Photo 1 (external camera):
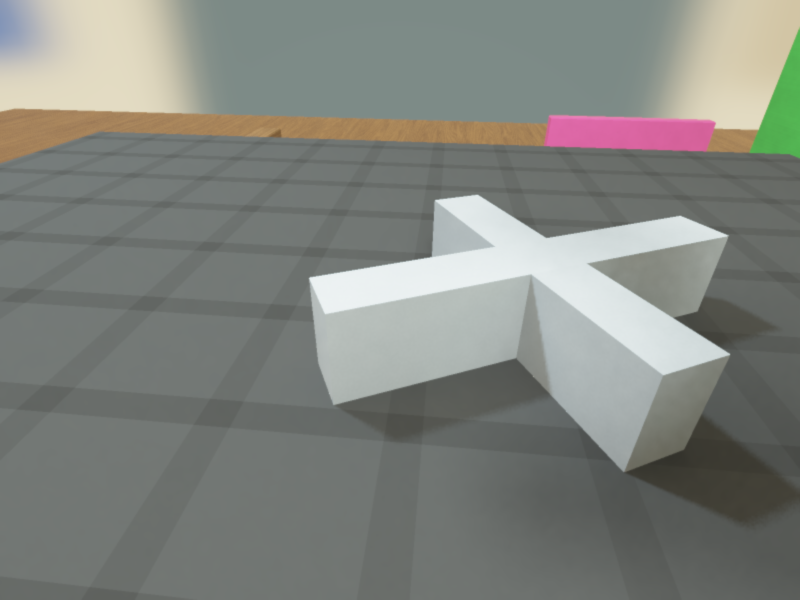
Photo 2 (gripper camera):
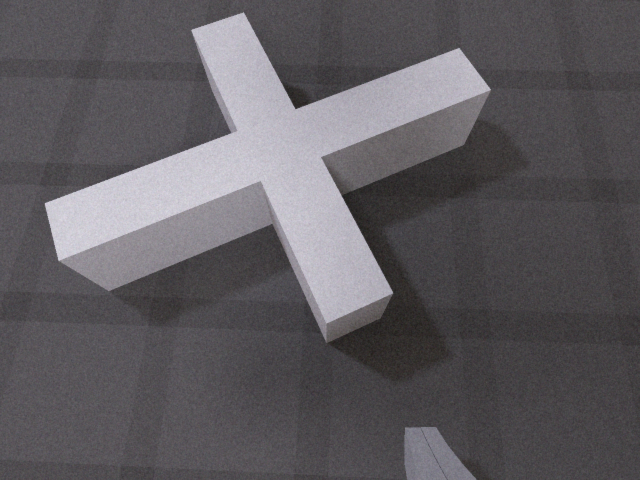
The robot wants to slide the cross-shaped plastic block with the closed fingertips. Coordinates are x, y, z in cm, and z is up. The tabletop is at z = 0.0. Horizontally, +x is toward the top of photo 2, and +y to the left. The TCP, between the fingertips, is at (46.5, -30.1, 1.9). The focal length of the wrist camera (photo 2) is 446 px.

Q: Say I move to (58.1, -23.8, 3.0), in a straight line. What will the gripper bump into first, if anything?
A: The cross-shaped plastic block

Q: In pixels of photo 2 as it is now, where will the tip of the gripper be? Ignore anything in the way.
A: (229, 102)

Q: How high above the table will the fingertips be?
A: 3.0 cm

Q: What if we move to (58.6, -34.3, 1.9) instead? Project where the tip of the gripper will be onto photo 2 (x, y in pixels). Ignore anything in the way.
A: (500, 109)

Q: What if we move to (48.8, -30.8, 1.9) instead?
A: (434, 364)
